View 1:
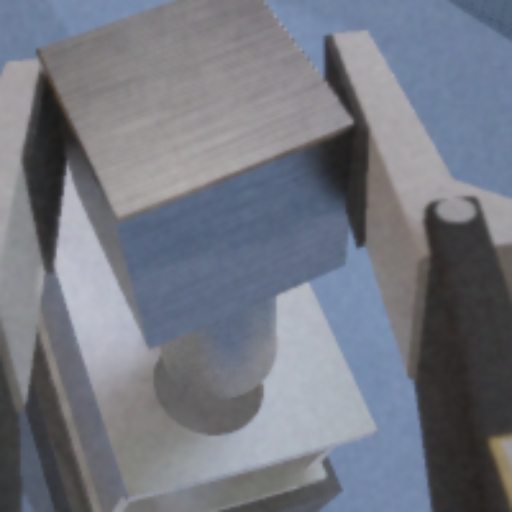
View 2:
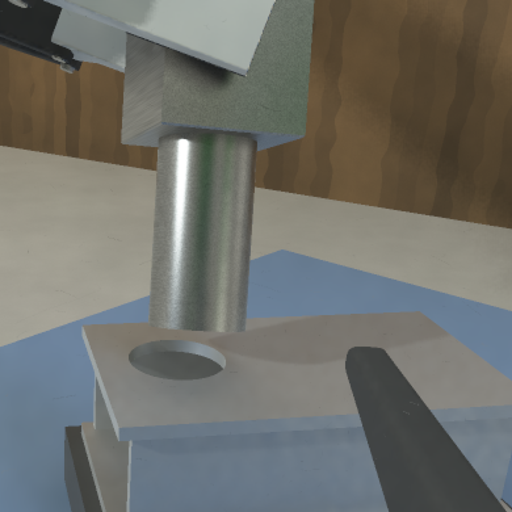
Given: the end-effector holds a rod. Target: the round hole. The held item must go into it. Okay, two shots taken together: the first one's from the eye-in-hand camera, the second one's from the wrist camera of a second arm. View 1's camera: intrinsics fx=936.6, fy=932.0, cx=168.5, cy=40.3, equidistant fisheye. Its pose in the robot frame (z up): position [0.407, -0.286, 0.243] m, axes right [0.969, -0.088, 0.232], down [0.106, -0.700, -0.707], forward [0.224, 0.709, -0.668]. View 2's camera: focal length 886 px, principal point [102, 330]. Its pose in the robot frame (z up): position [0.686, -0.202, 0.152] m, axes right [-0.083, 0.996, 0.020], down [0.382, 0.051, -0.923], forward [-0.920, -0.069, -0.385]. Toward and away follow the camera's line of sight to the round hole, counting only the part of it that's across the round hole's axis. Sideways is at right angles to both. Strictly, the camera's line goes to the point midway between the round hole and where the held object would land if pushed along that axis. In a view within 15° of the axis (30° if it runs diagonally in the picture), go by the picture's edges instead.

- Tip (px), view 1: [219, 347]
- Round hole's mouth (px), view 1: [209, 383]
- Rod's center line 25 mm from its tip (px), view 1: [213, 293]
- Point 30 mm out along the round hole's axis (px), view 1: [248, 321]
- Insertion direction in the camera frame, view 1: [-0.23, 0.71, 0.67]
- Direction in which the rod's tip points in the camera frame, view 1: [0.10, 0.71, 0.70]
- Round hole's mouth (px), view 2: [177, 358]
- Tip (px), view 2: [196, 327]
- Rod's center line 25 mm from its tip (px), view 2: [202, 232]
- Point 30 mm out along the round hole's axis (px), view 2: [183, 251]
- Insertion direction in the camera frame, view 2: [-0.02, 0.92, 0.38]
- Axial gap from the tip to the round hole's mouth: 9 mm
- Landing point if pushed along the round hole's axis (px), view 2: [194, 360]
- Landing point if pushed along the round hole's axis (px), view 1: [208, 365]
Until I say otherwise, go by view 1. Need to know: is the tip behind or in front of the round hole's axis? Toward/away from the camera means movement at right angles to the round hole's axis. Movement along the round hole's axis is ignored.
Behind
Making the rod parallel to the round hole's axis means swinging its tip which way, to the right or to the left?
Left
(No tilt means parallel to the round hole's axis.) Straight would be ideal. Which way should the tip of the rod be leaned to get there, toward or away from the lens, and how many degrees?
Toward the lens, 11°
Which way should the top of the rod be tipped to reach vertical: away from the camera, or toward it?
away
